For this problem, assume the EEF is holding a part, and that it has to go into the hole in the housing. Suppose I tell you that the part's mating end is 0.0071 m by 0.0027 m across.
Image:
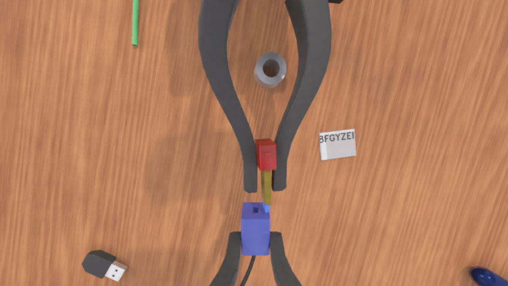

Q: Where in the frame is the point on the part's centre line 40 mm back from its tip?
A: (265, 145)

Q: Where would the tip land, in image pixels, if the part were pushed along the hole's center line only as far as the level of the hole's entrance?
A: (266, 213)

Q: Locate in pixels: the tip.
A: (266, 209)

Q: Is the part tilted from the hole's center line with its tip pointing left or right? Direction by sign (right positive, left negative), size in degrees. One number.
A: 2

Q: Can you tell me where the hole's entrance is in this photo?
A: (255, 209)

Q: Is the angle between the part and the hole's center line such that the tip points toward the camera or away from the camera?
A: Away

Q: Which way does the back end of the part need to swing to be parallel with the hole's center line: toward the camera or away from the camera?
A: Away

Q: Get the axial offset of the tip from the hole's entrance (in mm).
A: 2.3 mm

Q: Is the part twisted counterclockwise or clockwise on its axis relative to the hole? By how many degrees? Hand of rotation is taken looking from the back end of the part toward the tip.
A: Hard to tell from this view: probably between 24° clockwise and 16° counterclockwise. A closer look or another angle would help.
